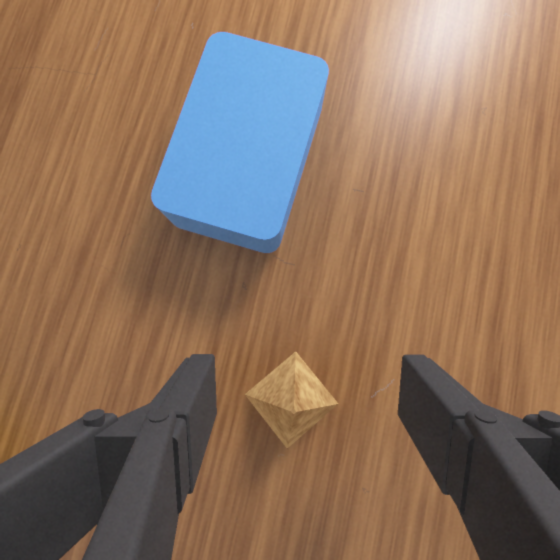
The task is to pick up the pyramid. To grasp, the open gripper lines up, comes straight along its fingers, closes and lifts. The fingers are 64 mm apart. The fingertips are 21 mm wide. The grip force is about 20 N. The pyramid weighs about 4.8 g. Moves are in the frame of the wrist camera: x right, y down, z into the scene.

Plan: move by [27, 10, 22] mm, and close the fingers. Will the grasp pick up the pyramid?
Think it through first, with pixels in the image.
Open fingertips: [291, 393] and [447, 393]
Their height above the table: 17 mm
Way in: a finger hits the pyramid at [291, 410].
Answer: No
